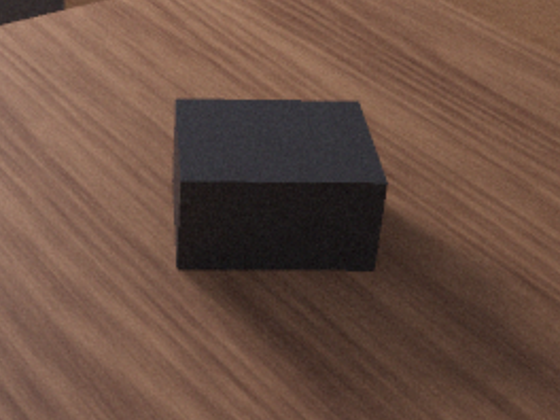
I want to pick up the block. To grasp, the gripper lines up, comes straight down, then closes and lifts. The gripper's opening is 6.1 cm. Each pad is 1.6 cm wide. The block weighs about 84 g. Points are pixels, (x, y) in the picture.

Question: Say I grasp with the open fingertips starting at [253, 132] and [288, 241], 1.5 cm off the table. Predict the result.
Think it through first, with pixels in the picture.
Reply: Way in: clear.
The fingers overlap it by 1.7 cm from their tips.
Width at the pads: 4.8 cm
Once gripped, the pads press on it head-on.
Weight: about 84 g
Center of mass: [271, 182], 0.1 cm horizontally from the middle of where it's gripped
The pads can hold that.
Answer: It's held firmly, and lifts cleanly.
